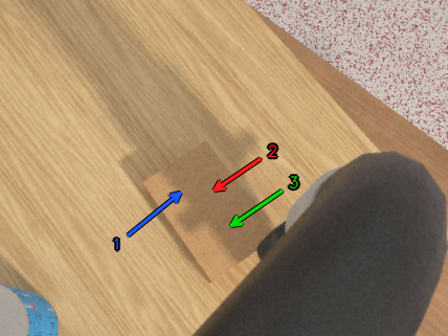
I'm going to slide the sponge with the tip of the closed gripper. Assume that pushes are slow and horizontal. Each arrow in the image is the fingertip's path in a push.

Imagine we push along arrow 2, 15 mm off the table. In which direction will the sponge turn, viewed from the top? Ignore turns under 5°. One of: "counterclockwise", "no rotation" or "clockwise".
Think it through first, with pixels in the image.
The push goes from (260, 159) to (215, 189).
In the image, it goes mostly left.
The center of mass is at (207, 212).
The push's line passes above the center of mass.
Pushing left, above the center of mass, turns it counterclockwise.
Answer: counterclockwise
